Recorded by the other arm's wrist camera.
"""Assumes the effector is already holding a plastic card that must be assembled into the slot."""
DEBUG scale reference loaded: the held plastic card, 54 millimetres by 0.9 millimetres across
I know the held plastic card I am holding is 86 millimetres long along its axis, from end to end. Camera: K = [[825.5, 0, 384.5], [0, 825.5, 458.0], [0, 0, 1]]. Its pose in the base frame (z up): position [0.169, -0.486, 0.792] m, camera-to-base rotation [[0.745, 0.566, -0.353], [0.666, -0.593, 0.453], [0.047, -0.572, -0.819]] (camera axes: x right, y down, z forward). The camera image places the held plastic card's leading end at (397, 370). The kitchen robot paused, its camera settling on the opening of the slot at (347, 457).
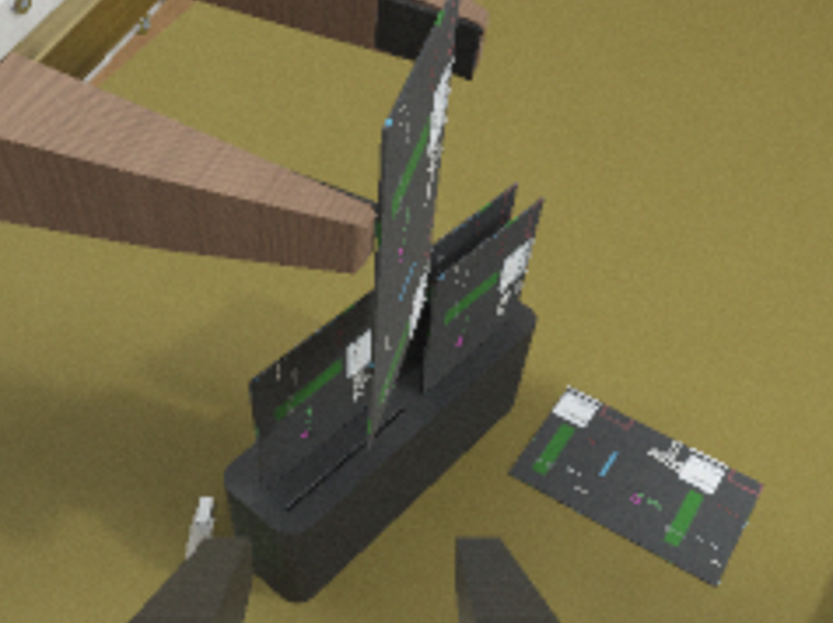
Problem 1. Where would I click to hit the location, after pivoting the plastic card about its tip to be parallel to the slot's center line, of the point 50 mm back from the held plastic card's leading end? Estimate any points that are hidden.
(411, 213)
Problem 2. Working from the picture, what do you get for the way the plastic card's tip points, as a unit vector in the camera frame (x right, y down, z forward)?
[-0.05, 0.58, 0.82]
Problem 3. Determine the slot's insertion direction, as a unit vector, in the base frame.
[0.00, 0.00, -1.00]
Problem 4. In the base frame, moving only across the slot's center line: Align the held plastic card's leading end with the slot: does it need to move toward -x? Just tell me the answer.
Yes
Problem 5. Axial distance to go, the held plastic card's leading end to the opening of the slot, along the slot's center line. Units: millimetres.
55.1 mm
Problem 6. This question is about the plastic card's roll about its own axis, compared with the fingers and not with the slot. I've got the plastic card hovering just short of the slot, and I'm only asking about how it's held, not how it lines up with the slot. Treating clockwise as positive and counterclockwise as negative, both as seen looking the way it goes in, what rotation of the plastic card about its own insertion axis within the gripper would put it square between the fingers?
6°
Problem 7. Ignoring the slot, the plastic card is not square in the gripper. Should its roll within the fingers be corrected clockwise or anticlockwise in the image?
Clockwise
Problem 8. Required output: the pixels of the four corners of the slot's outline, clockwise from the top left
(287, 506), (399, 409), (402, 412), (290, 509)
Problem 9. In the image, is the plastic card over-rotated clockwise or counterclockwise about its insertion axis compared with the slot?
counterclockwise
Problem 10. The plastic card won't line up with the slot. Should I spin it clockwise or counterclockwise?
Spin it 26° clockwise.
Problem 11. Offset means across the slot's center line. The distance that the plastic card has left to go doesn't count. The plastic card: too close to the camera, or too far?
Too close
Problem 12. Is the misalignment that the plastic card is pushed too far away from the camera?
No
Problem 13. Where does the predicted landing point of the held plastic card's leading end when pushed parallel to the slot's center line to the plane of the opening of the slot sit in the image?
(386, 485)
